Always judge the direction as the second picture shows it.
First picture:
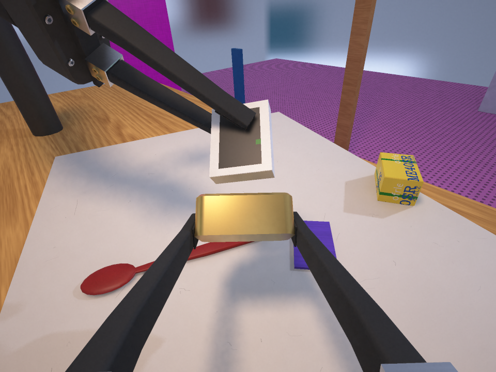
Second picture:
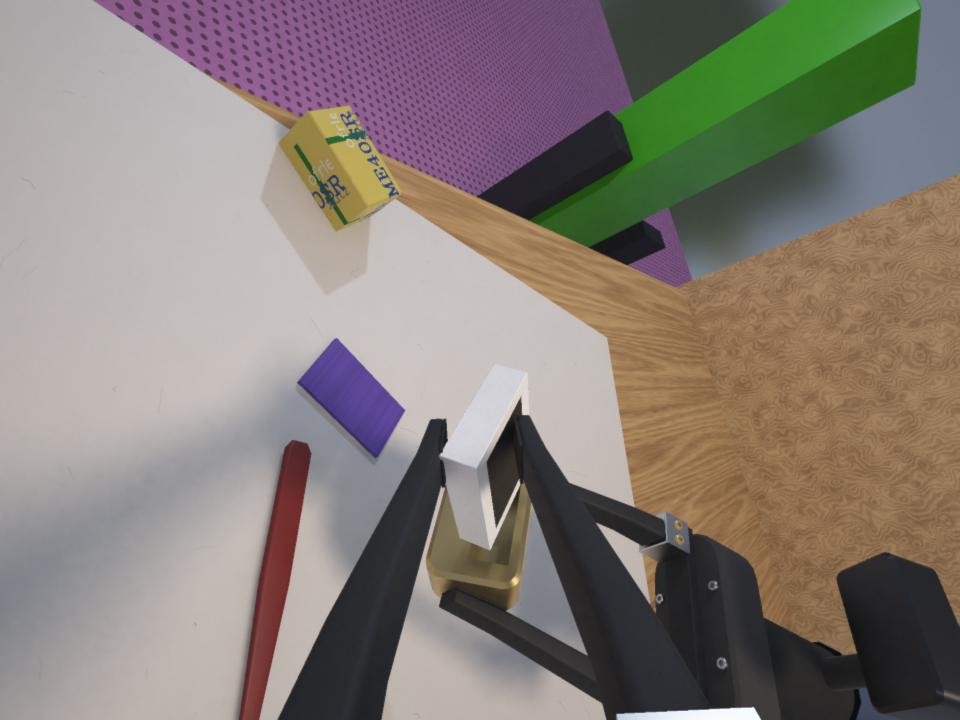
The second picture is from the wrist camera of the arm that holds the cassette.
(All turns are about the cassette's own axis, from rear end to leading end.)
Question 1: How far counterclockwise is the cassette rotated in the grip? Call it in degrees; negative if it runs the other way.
-27
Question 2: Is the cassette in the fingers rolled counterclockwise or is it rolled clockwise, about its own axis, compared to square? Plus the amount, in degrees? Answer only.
Clockwise, 27 degrees
